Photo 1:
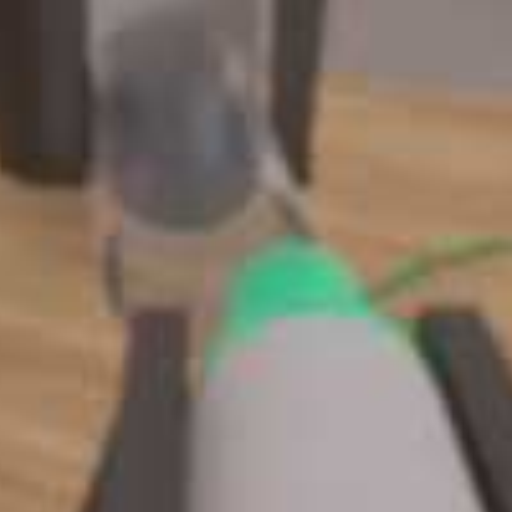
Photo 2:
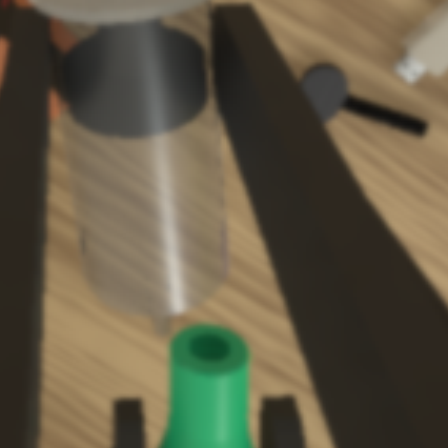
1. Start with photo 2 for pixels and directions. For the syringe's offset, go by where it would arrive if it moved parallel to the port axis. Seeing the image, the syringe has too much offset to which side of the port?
The left

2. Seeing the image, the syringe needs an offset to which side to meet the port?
The right

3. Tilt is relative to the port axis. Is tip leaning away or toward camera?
away

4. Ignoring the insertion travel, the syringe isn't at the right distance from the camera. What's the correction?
Bring it closer to the camera.

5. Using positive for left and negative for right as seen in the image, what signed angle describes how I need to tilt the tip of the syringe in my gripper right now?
5°

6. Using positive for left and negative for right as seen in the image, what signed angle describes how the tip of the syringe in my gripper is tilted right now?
-5°

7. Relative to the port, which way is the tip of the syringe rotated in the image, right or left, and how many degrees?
Right, 5 degrees
